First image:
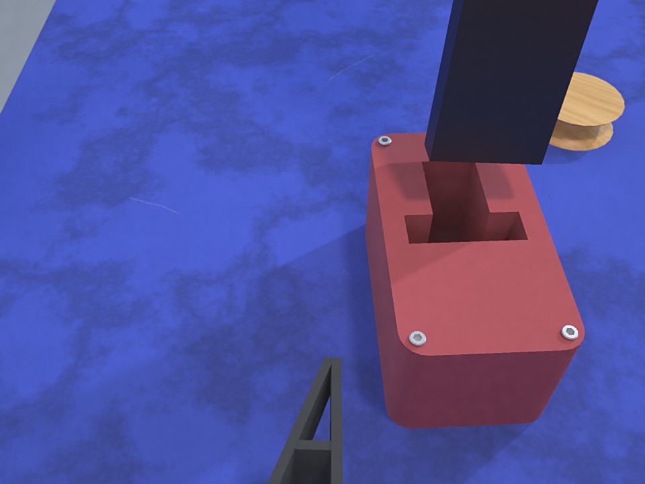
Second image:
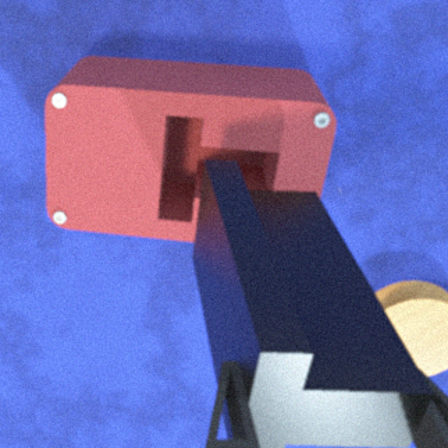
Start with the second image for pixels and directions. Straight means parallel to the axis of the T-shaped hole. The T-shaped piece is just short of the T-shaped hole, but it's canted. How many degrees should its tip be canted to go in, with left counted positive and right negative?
-7.5°

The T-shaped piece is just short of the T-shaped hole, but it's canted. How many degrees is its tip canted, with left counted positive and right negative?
+7.5°

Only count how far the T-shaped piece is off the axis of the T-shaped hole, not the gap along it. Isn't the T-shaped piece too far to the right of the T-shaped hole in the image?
Yes

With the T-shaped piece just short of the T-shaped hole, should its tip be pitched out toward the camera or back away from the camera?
Back away from the camera

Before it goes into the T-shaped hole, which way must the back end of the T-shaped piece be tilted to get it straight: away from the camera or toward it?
The back end must be tilted 6.1° toward the camera.

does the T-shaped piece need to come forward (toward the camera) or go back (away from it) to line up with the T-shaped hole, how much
forward, 6.9 mm
